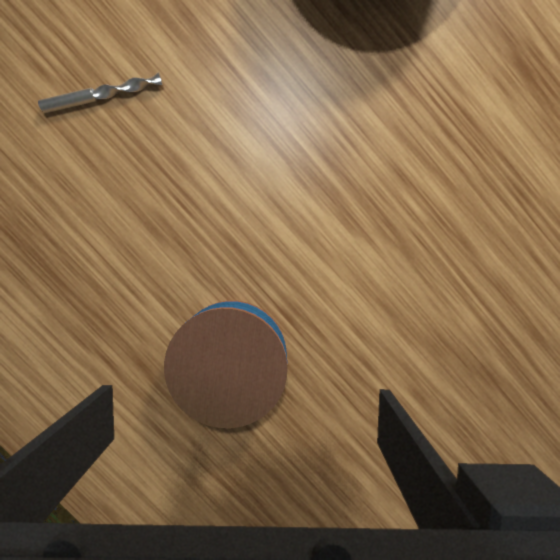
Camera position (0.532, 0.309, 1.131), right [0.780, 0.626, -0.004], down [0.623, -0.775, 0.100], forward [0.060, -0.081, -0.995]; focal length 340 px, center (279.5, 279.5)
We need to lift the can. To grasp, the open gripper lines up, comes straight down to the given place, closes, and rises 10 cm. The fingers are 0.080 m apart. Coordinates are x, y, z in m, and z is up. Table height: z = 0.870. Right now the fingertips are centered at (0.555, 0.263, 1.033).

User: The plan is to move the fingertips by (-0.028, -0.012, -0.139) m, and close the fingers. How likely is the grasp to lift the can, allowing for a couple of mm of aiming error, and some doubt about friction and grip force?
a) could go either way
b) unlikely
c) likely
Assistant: b

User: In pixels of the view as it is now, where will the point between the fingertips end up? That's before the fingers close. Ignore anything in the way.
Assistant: (223, 306)
